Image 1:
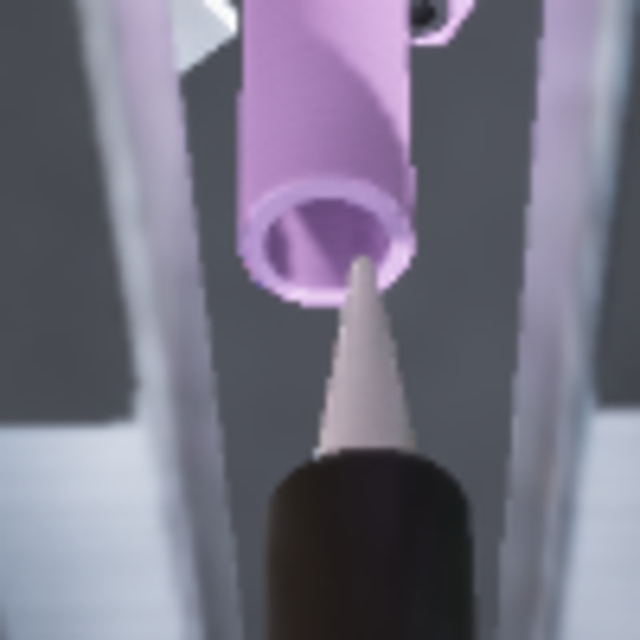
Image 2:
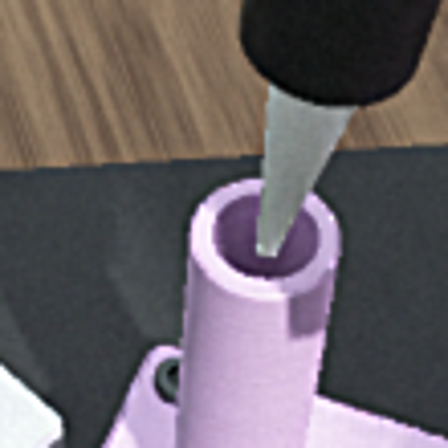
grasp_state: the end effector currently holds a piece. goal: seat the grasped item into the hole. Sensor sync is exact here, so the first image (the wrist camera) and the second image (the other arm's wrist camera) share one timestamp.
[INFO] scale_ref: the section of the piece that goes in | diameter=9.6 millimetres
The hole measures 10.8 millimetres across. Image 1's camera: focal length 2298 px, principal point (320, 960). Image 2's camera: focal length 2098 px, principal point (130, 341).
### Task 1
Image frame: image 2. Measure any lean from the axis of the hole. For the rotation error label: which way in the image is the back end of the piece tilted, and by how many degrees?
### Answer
Right, 6°

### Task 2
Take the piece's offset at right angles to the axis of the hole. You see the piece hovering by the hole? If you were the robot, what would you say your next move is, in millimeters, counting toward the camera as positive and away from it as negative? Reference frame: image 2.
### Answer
-3.1 mm
